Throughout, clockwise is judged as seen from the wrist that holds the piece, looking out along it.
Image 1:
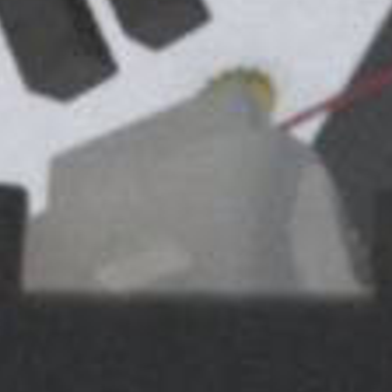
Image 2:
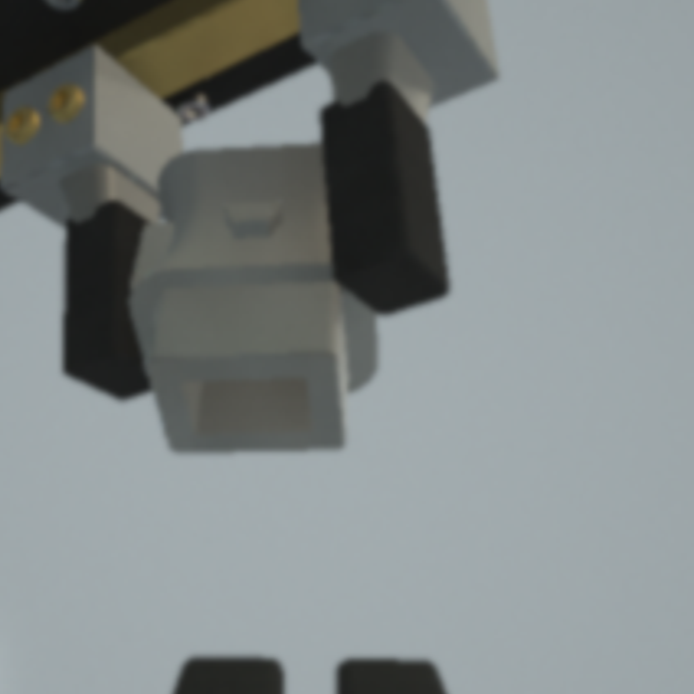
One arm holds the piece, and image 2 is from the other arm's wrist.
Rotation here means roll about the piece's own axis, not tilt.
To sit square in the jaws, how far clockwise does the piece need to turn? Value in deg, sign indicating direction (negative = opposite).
25
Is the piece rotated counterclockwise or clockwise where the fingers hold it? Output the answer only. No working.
Counterclockwise
